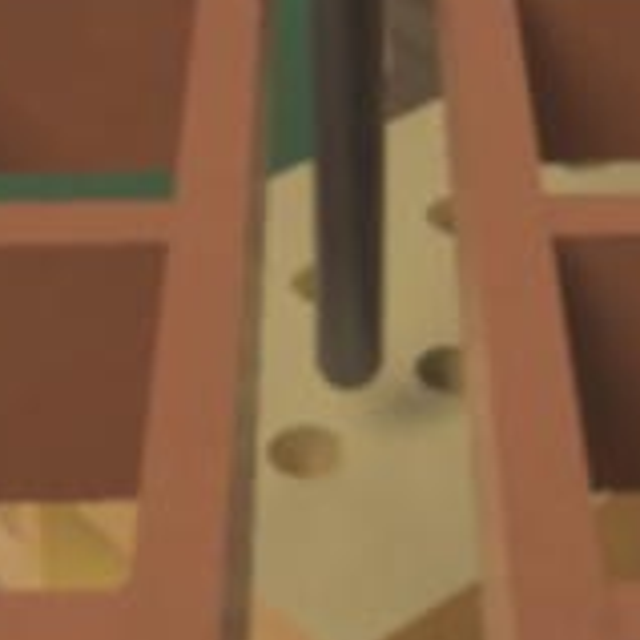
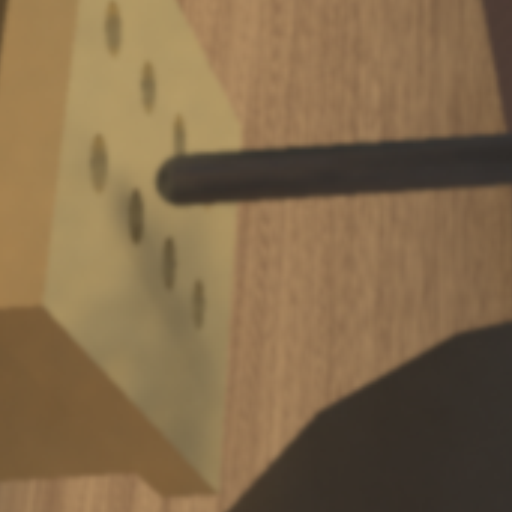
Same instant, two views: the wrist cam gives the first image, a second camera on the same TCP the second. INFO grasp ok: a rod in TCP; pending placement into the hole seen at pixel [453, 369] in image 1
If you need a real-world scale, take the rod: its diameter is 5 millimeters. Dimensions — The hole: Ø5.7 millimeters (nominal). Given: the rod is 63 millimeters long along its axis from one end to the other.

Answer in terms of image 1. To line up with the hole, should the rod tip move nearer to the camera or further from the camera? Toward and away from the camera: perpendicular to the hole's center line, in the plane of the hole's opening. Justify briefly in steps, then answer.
Image 1: tip at (349,383), hole at (453,369)
Image 2: tip at (155,181), hole at (136,216)
Let g be the gap along the axis, d the offset away from image 1's camera, and s the offset to the right in image 1
s ≈ -7.4 mm
In image 1 it looks -1.2 mm out along the axis: 0.79 g + 0.61 d + 0.02 s = -1.2
In image 2 it looks 1.8 mm out along the axis: 0.97 g + 0.23 d + 0.11 s = 1.8
Solving: g = 4.5 mm, d = -7.5 mm
So: Further
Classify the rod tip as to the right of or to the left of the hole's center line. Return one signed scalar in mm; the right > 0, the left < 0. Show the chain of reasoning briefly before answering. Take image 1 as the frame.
Tip at (349,383), hole at (453,369)
Gap along the axis ≈ 4.6 mm
Pushed straight in, it lands at (349,436)
Its miss has a component of 102.8 px to the left
Scale that way ≈ 13.93 px/mm
Offset = 102.8 / 13.93 = 7.4 mm
So: -7.4
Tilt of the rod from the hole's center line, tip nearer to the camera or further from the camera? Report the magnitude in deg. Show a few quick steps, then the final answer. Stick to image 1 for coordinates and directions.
Tip at (349,383)
20 mm back along its center line: (349,138)
If it were straight, that would be at (349,138)
The difference has a component of 0.0 px nearer to the camera
At about 8.18 px/mm, that's 0.0 / 8.18 = 0.0 mm
Its tail end leans asin(0.0 / 20) = 0° that way
So: 0 degrees
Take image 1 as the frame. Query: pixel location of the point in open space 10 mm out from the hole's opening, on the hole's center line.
(455,255)
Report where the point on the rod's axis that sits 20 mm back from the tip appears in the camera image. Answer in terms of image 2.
(365,168)
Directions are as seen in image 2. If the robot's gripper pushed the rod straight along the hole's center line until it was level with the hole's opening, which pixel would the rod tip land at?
(107,184)
